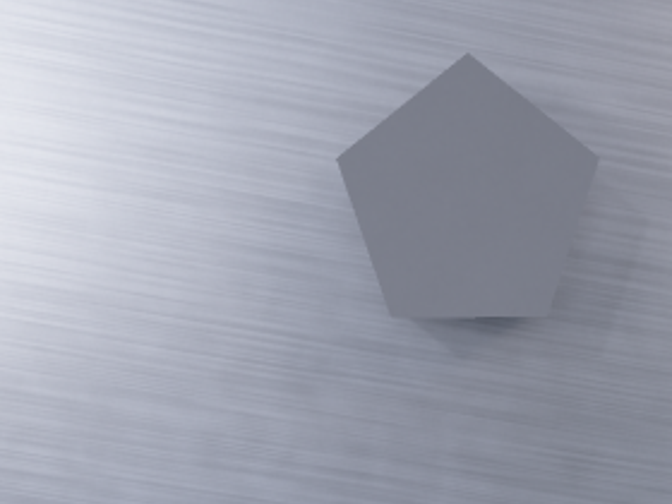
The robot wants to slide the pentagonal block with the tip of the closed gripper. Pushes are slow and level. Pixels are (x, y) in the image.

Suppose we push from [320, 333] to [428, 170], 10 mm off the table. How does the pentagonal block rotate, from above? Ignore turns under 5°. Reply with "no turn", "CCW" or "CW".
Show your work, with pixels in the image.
In the image, it goes mostly up.
The center of mass is at [467, 206].
The push's line passes left of the center of mass.
Pushing up, left of the center of mass, turns it clockwise.
Answer: CW
